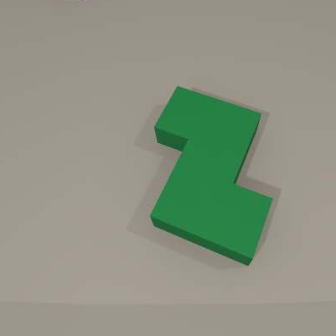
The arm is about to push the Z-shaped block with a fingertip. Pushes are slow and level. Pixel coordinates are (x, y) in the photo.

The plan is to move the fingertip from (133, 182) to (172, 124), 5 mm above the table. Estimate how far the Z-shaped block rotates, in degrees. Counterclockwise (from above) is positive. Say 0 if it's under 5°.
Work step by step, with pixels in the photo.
In the photo, it goes mostly up.
The center of mass is at (209, 167).
The push's line passes left of the center of mass.
Pushing up, left of the center of mass, turns it clockwise.
Answer: -21
